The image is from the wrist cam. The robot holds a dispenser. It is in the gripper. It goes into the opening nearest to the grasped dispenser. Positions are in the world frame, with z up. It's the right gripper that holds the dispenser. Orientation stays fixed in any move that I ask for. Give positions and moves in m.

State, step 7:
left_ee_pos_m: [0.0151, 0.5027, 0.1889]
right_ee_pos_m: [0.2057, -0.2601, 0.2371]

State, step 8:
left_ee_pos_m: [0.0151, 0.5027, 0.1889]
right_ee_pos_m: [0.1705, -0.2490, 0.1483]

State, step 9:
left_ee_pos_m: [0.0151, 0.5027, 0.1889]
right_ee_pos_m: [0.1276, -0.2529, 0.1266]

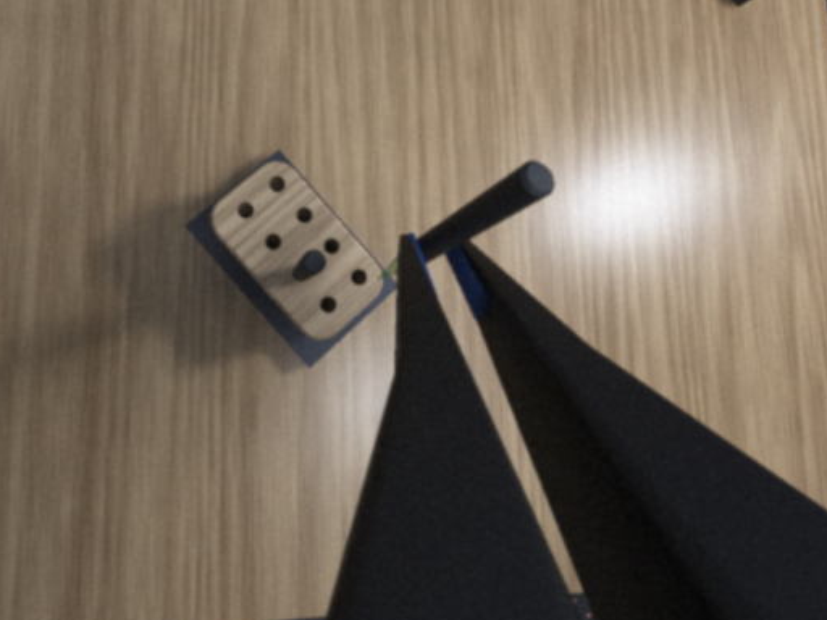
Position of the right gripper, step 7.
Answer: [0.2057, -0.2601, 0.2371]
